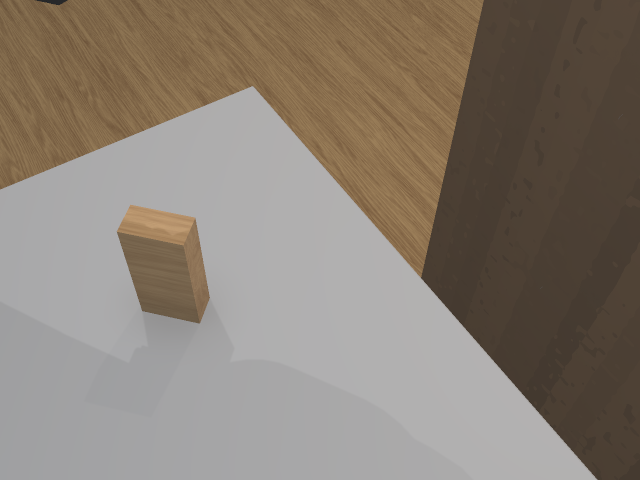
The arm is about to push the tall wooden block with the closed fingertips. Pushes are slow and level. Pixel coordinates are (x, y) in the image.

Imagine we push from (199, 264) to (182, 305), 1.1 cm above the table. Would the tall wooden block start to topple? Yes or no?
No

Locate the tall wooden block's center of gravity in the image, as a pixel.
(167, 267)
